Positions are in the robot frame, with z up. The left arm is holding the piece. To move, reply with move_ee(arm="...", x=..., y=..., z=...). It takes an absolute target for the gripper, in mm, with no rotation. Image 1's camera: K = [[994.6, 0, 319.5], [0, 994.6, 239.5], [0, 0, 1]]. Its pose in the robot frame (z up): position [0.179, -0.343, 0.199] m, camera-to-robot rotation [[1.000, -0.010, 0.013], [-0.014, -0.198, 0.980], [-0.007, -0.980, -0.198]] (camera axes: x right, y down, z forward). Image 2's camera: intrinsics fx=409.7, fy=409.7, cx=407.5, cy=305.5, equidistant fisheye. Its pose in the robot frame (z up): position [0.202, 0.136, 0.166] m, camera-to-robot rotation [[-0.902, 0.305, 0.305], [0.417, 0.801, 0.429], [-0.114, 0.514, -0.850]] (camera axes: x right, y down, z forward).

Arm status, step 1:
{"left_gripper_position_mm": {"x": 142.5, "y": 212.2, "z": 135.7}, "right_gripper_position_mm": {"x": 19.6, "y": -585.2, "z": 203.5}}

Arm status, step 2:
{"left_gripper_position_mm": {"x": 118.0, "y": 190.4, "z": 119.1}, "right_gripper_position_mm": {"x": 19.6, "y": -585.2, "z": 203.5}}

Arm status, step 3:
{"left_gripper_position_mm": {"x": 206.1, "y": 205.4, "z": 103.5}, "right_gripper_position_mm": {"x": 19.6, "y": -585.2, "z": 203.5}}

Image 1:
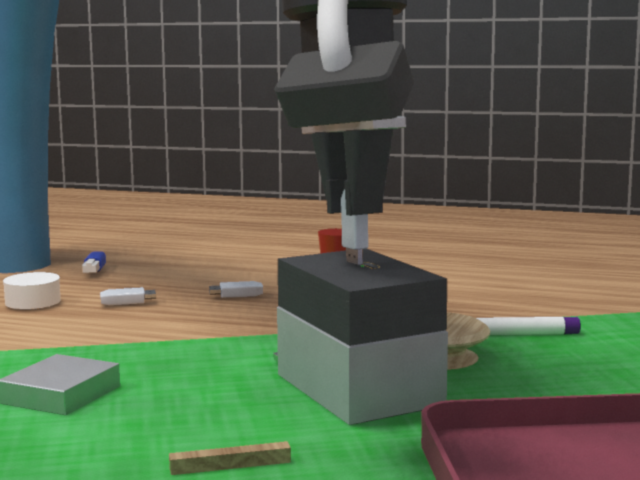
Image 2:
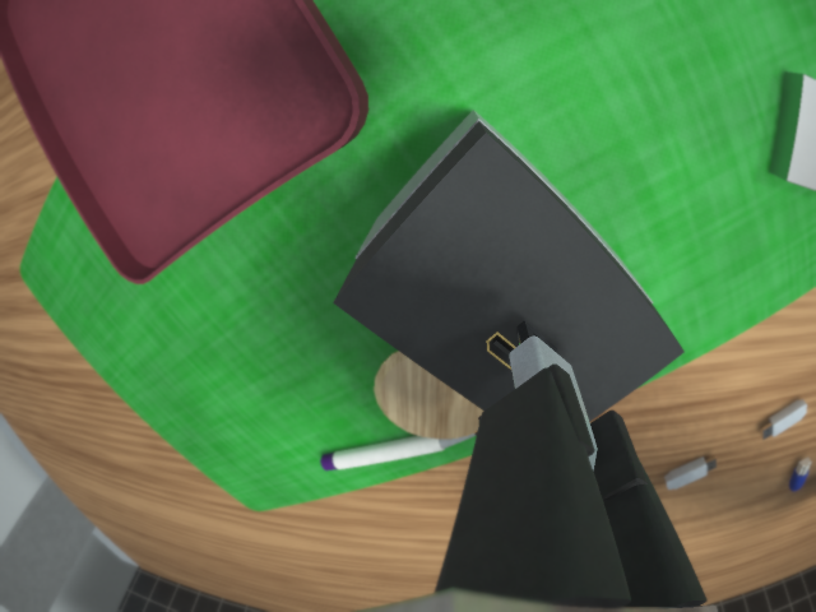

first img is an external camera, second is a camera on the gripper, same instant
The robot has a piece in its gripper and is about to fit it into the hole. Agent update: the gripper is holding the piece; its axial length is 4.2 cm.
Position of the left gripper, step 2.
{"x": 118.0, "y": 190.4, "z": 119.1}
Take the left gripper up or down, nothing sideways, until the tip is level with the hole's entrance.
move_ee(arm="left", x=206.1, y=205.4, z=101.0)
